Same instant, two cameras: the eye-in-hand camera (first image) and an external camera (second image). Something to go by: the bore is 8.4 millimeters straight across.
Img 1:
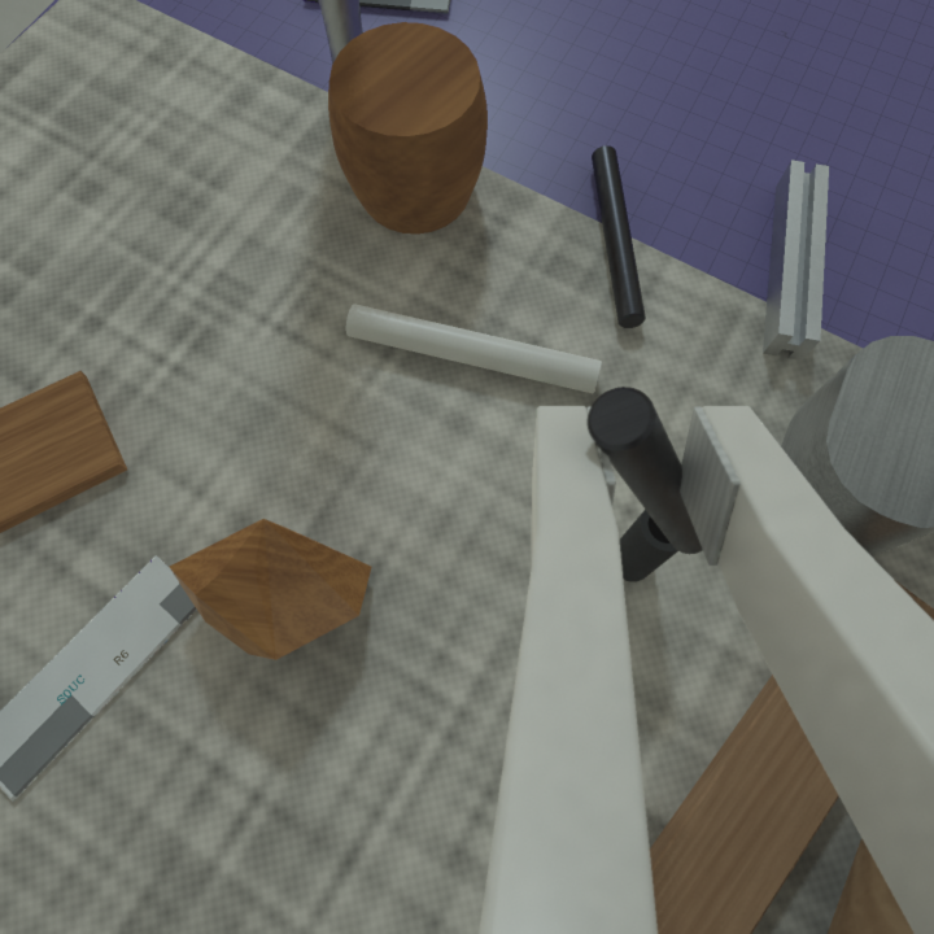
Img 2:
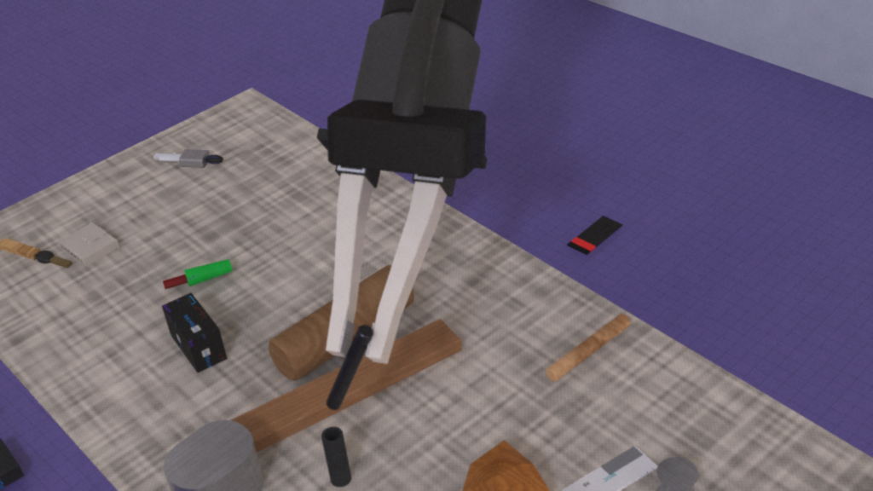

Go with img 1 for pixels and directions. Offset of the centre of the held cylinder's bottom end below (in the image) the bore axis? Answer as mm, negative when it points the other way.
6.4

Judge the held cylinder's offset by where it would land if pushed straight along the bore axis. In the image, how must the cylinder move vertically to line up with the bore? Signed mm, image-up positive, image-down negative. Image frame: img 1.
+6.4 mm

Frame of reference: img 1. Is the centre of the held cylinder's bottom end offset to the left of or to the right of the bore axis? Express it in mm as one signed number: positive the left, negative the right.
0.7

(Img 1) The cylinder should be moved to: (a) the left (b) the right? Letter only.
b

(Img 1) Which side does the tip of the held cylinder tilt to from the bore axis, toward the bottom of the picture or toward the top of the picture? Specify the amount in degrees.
0 deg

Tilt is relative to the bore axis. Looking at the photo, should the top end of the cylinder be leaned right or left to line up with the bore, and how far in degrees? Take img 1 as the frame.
Right, 24°

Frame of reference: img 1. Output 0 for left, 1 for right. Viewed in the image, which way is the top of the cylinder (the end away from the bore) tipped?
0
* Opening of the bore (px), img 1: [667, 525]
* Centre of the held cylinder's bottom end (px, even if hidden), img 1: [690, 534]
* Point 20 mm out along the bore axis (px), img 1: [694, 498]
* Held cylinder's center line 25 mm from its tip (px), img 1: [670, 500]
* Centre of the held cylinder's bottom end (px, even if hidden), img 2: [333, 404]
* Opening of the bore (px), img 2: [332, 434]
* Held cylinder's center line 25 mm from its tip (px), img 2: [345, 376]
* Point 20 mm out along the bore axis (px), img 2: [326, 409]
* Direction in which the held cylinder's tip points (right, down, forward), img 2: [-0.31, 0.66, 0.68]
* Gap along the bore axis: 17.1 mm
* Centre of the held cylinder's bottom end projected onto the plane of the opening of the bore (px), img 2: [337, 426]
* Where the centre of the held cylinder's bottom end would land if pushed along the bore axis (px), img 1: [666, 553]

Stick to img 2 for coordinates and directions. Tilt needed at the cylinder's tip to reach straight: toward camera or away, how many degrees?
Toward, 12°

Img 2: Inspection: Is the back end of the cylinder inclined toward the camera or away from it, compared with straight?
The back end is inclined 12° toward the camera.

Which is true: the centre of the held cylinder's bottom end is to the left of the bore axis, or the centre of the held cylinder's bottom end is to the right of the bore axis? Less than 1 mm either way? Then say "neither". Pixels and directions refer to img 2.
Right

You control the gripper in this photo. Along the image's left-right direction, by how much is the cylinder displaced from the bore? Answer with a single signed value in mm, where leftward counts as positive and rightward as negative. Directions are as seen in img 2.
-3.7 mm

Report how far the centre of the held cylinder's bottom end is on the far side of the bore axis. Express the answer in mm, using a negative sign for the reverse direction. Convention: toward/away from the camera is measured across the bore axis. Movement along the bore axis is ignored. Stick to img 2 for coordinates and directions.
5.2

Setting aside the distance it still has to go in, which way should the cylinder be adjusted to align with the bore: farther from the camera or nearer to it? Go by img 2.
Nearer
